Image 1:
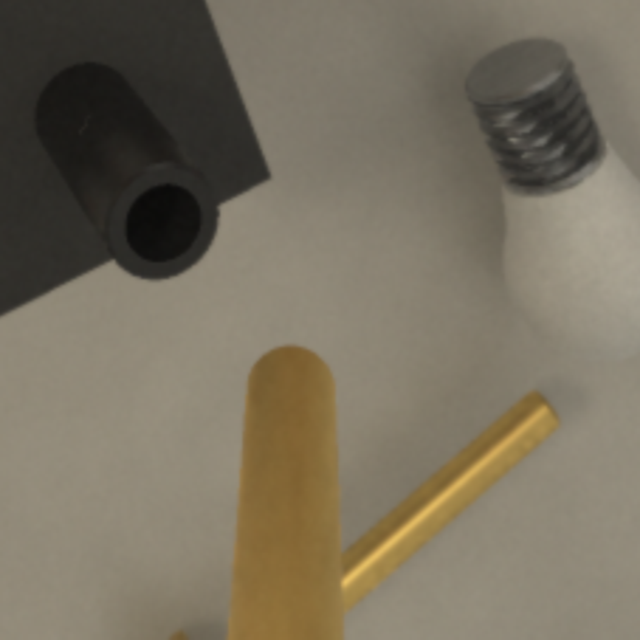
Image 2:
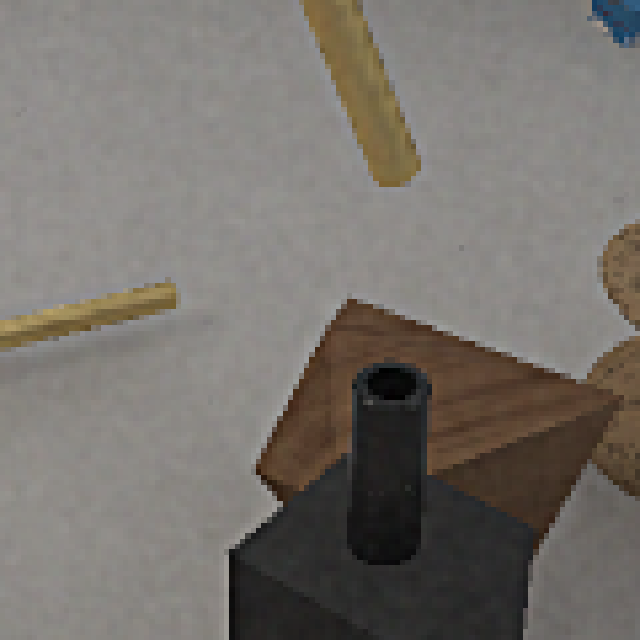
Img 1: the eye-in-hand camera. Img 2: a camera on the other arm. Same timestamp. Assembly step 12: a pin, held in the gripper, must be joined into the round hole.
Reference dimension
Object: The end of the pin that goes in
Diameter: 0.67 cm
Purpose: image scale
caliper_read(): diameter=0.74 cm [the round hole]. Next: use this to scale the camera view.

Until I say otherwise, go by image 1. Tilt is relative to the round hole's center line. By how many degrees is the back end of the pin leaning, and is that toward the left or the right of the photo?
20.2°, toward the left.
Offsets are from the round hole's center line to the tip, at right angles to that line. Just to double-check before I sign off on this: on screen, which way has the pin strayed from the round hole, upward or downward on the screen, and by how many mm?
Upward, 1.0 mm
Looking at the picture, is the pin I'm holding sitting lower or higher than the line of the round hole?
higher
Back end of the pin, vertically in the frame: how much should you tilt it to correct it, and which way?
4.2°, down
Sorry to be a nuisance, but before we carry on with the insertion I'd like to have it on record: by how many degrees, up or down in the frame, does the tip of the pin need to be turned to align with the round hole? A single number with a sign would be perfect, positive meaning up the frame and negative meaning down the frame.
+4.2°
